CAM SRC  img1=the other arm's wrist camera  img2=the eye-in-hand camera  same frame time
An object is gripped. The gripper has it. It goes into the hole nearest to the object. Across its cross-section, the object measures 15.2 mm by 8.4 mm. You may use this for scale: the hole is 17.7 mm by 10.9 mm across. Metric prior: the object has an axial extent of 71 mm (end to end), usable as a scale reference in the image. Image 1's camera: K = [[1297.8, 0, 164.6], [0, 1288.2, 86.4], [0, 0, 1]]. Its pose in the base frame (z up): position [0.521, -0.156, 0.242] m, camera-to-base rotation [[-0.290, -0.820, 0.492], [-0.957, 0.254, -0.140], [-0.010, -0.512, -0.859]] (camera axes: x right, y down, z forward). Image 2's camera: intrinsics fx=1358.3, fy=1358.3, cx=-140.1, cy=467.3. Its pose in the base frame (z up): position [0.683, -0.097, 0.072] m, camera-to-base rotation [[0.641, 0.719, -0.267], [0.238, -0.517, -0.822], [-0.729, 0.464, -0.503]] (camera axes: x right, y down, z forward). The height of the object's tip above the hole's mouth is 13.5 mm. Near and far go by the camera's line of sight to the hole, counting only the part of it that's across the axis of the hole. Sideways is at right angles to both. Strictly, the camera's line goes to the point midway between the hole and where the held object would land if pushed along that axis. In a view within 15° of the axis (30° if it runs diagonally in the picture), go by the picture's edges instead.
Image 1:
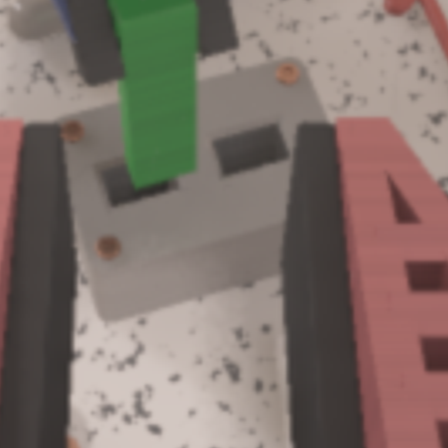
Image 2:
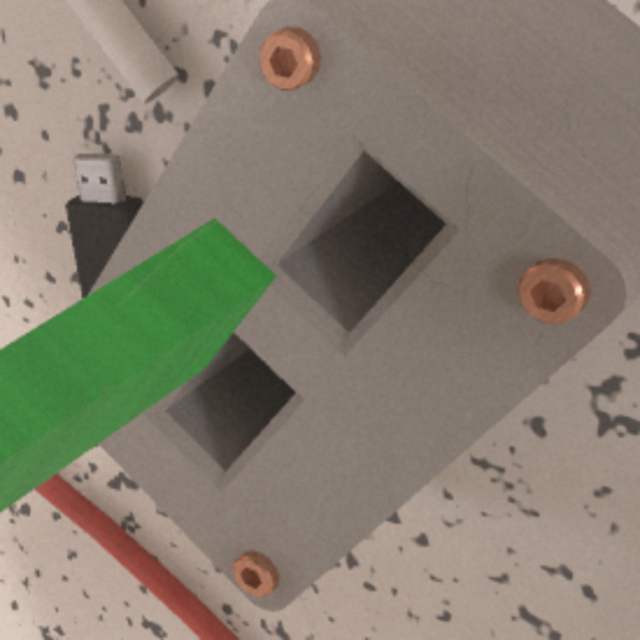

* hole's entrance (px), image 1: (139, 177)
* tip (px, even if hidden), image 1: (161, 166)
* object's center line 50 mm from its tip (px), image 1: (155, 54)
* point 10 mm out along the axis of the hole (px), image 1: (138, 158)
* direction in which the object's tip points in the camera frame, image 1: [0.02, 0.51, 0.86]
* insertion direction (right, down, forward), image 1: [0.01, 0.51, 0.86]
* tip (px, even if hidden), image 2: (214, 292)
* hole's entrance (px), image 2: (348, 251)
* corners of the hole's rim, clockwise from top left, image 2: (355, 155), (439, 229), (341, 339), (268, 269)
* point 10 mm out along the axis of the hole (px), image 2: (293, 289)
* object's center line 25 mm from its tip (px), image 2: (53, 399)
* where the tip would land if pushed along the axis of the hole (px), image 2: (289, 242)
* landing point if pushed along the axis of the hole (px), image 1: (162, 191)
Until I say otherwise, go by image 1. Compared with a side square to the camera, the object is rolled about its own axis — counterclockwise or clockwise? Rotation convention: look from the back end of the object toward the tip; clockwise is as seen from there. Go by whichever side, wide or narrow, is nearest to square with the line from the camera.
counterclockwise
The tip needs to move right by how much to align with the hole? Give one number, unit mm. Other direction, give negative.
-5.4
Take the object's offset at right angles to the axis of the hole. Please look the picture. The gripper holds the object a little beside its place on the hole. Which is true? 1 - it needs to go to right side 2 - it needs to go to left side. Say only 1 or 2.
2
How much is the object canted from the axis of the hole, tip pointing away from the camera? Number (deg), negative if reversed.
0
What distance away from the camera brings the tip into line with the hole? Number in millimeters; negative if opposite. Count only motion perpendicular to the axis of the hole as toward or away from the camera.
4.2
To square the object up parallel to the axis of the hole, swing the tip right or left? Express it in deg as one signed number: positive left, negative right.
1
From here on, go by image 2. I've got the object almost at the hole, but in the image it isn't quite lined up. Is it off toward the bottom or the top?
top
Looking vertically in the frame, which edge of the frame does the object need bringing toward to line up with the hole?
The bottom edge
